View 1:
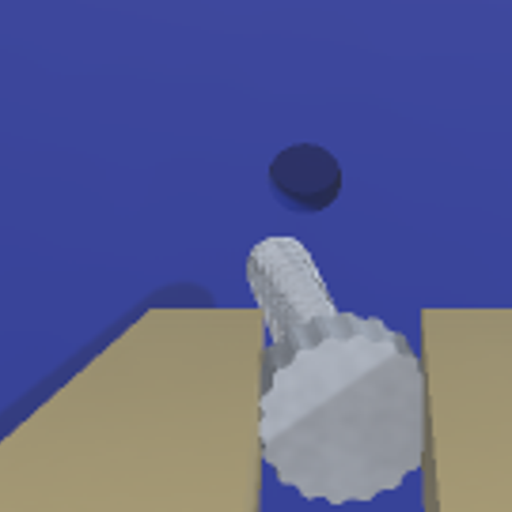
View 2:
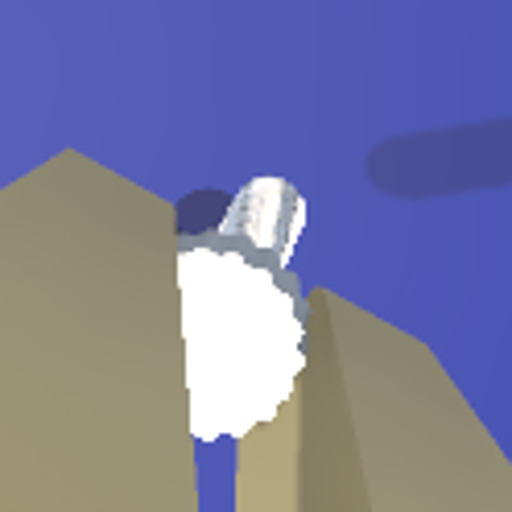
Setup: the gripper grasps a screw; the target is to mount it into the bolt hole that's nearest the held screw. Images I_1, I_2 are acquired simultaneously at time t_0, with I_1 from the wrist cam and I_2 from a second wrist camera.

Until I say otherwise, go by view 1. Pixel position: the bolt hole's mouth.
(304, 178)
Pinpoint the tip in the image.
(278, 265)
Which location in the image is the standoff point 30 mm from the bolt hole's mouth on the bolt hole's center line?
(295, 443)
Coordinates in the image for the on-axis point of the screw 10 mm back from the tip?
(314, 346)
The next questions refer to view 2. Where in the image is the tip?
(269, 209)
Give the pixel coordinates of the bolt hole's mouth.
(208, 226)
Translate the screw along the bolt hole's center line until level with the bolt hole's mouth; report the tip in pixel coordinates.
(268, 181)
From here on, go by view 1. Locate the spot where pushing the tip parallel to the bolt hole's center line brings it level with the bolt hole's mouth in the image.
(279, 240)
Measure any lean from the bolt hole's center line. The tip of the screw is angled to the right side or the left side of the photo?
It is angled to the left side.
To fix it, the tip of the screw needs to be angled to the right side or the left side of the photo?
It needs to be angled to the right side.
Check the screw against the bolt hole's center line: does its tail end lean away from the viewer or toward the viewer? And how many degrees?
toward, 0.7 degrees
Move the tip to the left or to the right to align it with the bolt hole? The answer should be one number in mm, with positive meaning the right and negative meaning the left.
1
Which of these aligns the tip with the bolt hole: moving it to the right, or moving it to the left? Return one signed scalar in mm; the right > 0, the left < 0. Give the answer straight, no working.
1
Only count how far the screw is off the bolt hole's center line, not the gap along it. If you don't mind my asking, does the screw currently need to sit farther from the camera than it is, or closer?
closer
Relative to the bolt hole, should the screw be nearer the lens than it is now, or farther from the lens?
Nearer
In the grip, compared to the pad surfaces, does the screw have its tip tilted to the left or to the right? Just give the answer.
left
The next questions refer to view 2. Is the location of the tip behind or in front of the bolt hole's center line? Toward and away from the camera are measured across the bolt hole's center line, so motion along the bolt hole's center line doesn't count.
in front
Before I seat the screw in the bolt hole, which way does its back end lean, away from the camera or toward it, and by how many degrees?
Toward the camera, by 5.1 degrees.
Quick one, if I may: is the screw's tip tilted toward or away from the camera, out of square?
Away
